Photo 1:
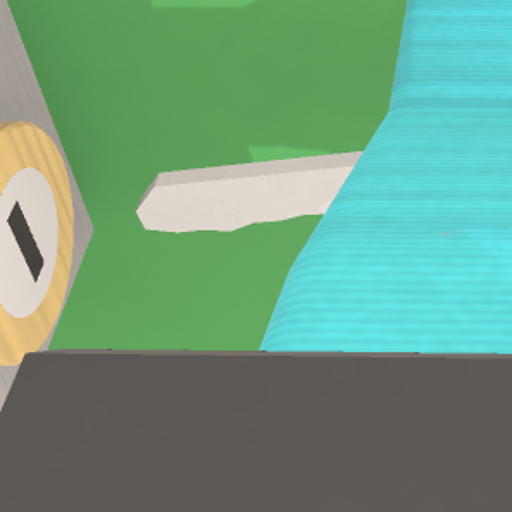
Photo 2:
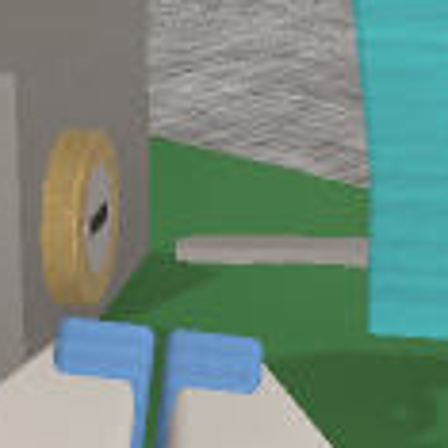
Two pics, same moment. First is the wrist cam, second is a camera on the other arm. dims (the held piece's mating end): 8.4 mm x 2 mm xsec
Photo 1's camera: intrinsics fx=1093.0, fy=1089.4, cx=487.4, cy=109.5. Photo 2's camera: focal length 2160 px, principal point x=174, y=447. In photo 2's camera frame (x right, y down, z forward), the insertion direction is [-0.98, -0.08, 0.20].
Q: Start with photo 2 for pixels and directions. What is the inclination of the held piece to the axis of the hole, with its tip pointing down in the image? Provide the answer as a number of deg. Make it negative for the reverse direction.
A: 2.5
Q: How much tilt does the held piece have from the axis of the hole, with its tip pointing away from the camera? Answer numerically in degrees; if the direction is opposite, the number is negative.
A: -8.3
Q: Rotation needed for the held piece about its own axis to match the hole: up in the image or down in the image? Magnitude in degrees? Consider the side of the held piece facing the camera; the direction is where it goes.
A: 1.6 degrees down
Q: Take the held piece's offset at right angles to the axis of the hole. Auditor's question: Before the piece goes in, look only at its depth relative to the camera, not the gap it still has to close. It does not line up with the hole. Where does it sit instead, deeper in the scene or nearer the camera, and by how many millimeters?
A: Deeper in the scene, 1 mm
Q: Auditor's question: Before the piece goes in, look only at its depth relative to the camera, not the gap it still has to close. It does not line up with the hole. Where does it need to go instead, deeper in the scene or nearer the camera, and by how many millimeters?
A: Nearer the camera, 1 mm
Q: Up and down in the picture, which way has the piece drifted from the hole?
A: Down
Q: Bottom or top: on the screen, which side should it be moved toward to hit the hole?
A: top
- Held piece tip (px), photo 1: x=143, y=213
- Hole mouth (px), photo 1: x=26, y=242
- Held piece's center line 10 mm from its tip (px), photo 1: x=240, y=203
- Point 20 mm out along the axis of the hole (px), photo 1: x=232, y=243
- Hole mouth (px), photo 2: x=98, y=218
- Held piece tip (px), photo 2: x=176, y=250
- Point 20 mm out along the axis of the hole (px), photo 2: x=246, y=227
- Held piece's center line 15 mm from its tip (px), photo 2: x=289, y=252
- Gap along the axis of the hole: 10 mm
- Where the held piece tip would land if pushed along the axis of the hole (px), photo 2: x=99, y=245
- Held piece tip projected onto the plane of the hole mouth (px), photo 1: x=38, y=212
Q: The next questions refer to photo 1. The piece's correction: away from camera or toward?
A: Toward the camera.
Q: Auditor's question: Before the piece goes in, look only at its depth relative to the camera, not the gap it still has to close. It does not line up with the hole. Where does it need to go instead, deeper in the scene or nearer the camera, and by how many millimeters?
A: Nearer the camera, 2 mm
